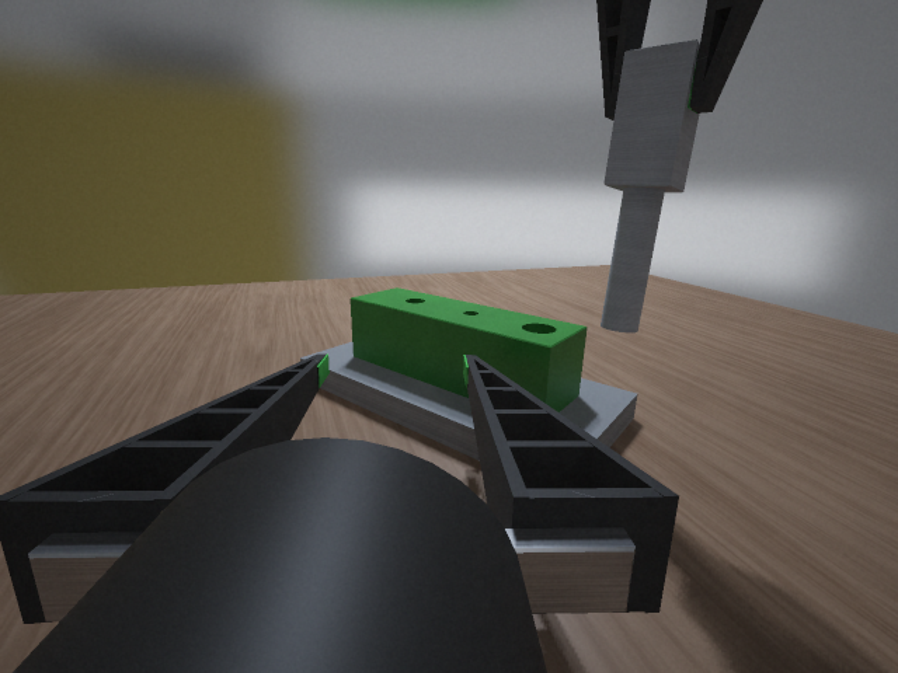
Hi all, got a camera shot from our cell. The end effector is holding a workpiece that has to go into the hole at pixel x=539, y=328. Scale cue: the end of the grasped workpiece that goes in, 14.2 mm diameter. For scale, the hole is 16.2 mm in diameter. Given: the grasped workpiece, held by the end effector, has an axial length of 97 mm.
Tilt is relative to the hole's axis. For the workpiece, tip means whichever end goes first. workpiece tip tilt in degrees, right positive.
-2
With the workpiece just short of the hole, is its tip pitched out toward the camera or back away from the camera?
Out toward the camera
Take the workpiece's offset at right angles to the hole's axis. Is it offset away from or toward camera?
Toward
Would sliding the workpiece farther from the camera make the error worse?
No
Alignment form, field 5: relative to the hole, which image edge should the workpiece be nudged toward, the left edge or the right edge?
Left edge
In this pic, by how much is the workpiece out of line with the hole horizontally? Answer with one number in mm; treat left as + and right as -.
-33.0 mm
